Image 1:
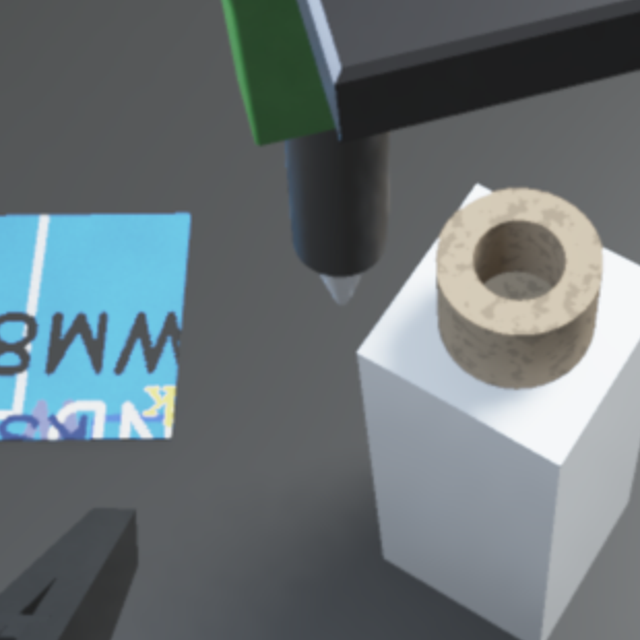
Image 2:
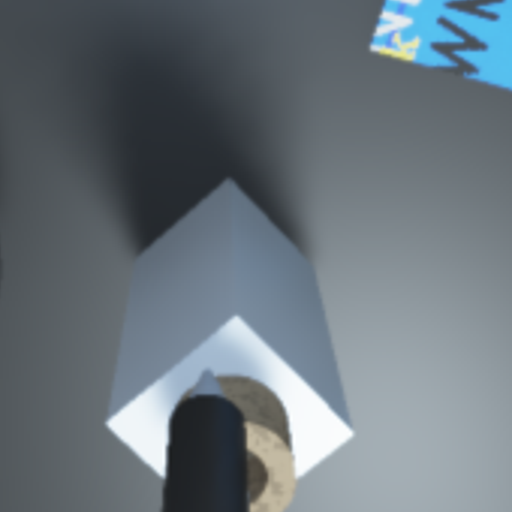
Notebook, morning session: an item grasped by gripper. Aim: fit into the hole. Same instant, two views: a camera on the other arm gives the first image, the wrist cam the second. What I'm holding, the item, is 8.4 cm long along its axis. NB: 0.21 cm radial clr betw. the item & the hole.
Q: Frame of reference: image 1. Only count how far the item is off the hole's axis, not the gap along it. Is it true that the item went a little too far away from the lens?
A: No

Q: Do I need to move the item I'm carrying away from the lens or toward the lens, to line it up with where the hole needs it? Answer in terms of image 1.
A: I need to move it away from the lens.

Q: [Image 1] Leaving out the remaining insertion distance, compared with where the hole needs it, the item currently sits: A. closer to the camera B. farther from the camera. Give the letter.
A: A

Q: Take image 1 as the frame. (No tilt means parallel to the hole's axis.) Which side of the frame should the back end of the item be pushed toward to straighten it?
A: Left

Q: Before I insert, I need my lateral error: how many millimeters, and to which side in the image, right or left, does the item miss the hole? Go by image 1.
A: 25.0 mm, left
